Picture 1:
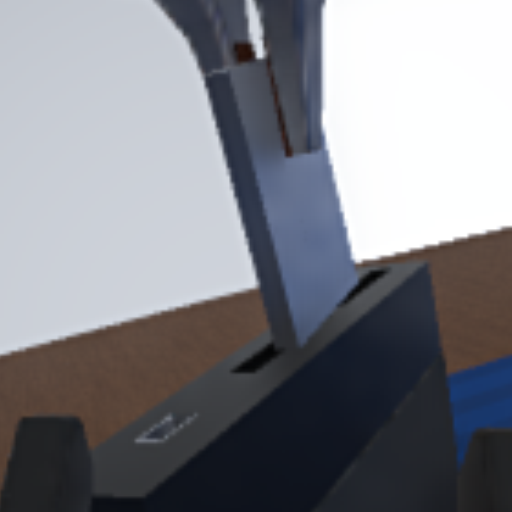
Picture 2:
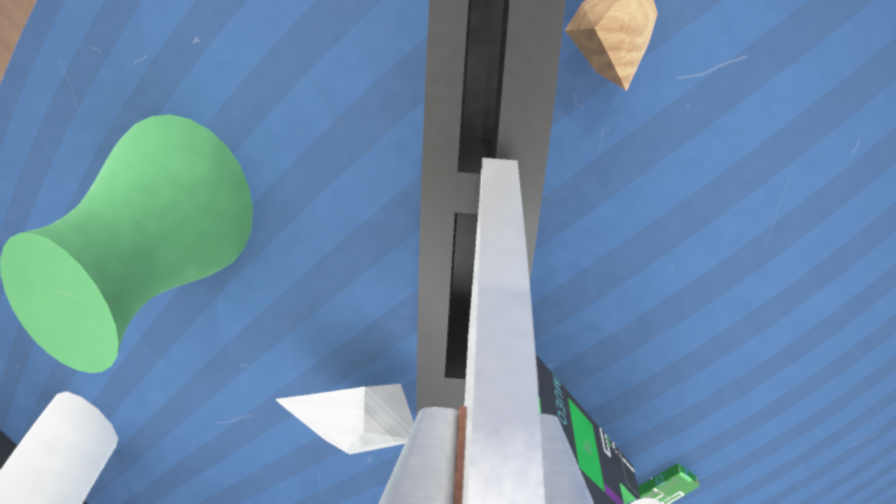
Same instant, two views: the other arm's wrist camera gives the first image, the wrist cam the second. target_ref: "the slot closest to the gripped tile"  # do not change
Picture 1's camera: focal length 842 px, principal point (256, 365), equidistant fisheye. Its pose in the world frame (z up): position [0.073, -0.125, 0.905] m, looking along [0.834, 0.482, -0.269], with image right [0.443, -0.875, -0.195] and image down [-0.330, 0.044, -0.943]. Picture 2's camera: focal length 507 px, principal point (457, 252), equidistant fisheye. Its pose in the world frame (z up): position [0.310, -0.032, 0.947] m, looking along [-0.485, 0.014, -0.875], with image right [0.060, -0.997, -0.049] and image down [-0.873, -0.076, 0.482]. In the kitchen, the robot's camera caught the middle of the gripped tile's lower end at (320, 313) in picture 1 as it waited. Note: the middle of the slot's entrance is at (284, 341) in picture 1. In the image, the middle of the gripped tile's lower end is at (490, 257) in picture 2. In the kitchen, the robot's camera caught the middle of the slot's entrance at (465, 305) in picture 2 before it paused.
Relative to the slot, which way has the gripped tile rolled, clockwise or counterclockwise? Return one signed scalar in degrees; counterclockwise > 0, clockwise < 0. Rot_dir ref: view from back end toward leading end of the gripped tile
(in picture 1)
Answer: 1

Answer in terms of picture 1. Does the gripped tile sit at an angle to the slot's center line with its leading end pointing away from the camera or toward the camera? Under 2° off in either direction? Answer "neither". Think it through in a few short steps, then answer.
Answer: If it were straight, the gripped tile would be seen about 77° from end-on
It's seen about 71° from end-on
Its back end leans 77 - 71 = 6° toward the camera, so its leading end points away from the camera
Final answer: away

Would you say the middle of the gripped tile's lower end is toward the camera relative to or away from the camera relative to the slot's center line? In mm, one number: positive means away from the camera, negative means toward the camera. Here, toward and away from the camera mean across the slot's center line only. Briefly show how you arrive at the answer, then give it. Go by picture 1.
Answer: Picture 1: leading end at (320, 313), slot at (284, 341)
Picture 2: leading end at (490, 257), slot at (465, 305)
Let g be the gap along the axis, d the offset away from picture 1's camera, and s the offset to the right in picture 1
s ≈ 10.1 mm
In picture 1 it looks 5.1 mm out along the axis: 0.97 g + 0.25 d - 0.01 s = 5.1
In picture 2 it looks -10.1 mm out along the axis: 0.57 g - 0.74 d - 0.35 s = -10.1
Solving: g = 2.6 mm, d = 10.8 mm
Final answer: 10.8

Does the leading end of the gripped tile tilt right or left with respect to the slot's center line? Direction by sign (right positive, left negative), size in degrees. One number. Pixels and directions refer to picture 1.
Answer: 3

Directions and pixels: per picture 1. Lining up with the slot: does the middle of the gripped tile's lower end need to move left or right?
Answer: left

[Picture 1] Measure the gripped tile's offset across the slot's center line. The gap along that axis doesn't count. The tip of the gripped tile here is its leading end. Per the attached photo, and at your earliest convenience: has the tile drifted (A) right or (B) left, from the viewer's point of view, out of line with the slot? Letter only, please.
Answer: A
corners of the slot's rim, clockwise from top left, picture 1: (227, 373), (307, 316), (331, 314), (256, 372)
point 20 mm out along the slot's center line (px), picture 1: (268, 260)
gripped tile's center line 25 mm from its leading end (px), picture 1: (297, 218)
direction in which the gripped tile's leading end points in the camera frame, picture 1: [0.25, 0.90, 0.36]
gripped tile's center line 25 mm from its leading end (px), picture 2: (489, 346)
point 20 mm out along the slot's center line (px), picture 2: (461, 365)
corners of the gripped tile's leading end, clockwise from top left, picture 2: (482, 157), (517, 160), (495, 335), (468, 333)
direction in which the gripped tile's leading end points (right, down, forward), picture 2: [0.06, -0.58, 0.81]
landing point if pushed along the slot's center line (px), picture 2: (490, 251)
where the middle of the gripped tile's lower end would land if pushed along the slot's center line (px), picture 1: (322, 323)

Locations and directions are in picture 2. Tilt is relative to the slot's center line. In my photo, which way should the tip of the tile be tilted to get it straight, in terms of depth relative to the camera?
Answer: Away from the camera

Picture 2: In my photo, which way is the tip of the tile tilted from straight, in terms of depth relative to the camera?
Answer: Toward the camera
